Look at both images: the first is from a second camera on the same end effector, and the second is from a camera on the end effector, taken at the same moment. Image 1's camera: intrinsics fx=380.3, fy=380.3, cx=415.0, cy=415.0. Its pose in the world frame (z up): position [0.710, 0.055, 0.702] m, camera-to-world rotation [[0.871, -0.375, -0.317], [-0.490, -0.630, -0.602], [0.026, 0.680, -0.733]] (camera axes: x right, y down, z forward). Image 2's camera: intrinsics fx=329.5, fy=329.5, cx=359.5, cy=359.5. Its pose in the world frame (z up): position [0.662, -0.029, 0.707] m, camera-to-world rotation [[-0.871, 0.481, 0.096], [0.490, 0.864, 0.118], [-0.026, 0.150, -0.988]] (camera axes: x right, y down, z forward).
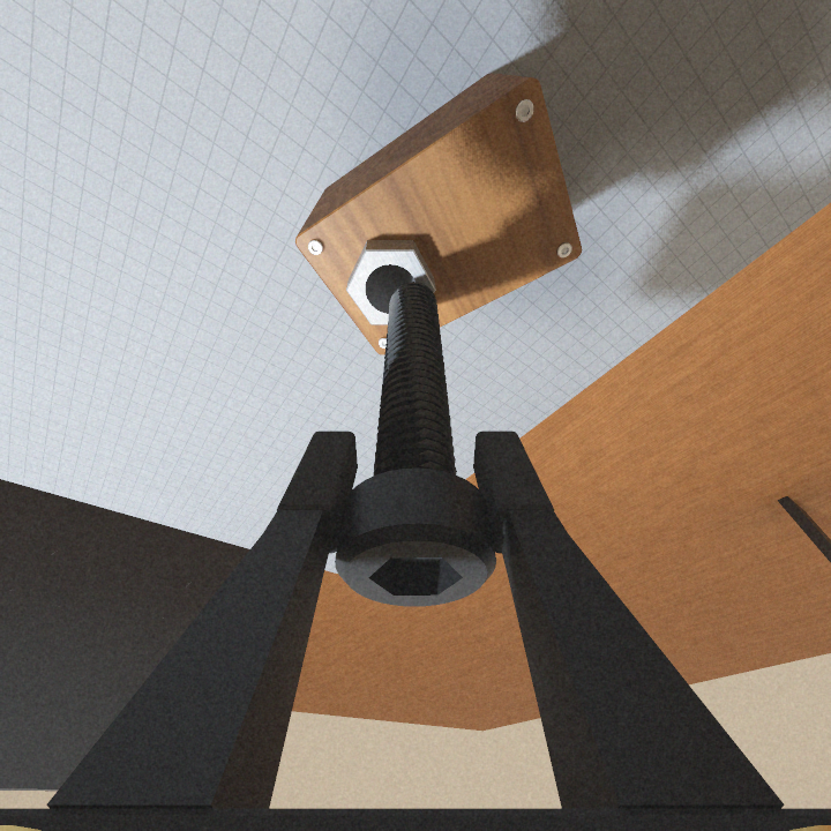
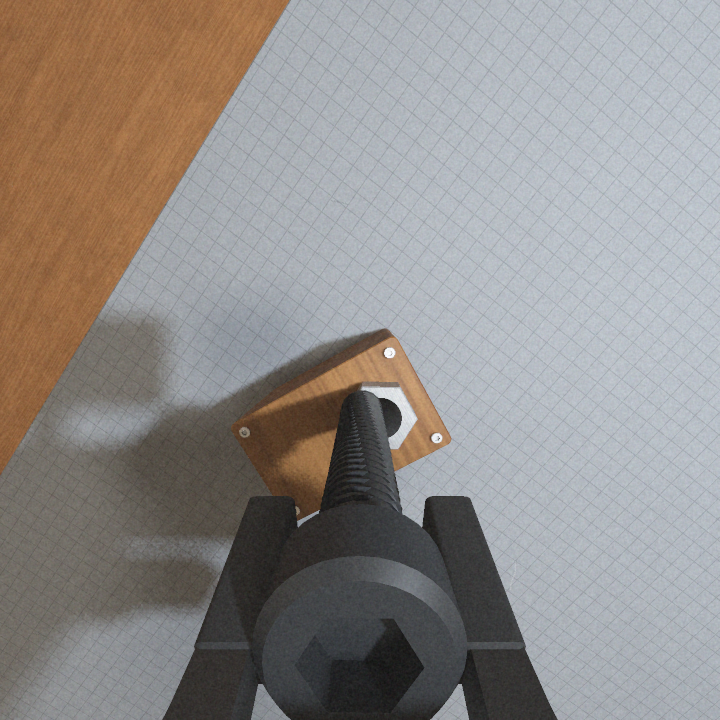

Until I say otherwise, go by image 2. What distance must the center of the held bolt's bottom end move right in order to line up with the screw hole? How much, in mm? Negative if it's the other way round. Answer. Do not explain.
7.1
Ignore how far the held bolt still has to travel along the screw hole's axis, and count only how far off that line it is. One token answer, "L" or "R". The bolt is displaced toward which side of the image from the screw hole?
L
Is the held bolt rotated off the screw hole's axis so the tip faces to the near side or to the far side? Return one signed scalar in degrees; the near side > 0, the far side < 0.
1
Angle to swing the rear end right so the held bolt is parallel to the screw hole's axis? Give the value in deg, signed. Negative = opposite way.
-1
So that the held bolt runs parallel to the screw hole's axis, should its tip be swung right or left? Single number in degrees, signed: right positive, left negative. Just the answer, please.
1
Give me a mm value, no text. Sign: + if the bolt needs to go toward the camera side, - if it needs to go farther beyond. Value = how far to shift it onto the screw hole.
-4.3
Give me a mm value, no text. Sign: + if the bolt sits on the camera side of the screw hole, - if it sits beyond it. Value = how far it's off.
4.3
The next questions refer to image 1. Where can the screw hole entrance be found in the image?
(391, 290)
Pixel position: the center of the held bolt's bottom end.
(413, 304)
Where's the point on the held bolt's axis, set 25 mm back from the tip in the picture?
(413, 344)
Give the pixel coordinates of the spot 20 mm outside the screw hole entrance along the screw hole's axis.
(389, 321)
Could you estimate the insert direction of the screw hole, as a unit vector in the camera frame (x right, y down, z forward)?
[-0.03, -0.68, 0.73]
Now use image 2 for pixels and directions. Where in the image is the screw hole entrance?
(380, 418)
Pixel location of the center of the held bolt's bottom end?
(361, 409)
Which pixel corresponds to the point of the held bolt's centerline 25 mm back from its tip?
(361, 434)
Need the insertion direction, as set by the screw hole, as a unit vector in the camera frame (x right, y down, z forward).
[0.03, -0.15, 0.99]
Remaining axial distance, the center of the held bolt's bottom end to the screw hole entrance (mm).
1.3 mm
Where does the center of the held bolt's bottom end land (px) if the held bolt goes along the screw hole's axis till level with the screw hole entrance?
(361, 408)
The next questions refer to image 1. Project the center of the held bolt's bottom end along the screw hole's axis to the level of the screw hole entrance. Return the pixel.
(413, 302)
